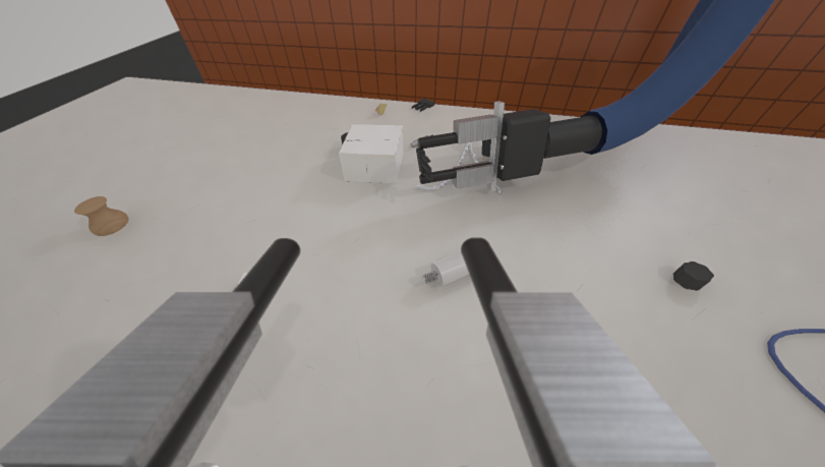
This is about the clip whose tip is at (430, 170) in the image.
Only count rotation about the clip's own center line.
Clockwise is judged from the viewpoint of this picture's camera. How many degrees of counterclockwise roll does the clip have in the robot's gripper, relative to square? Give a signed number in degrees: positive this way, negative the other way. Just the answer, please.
7
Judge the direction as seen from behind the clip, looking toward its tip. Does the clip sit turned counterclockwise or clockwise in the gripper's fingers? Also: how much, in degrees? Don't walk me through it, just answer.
7 degrees clockwise
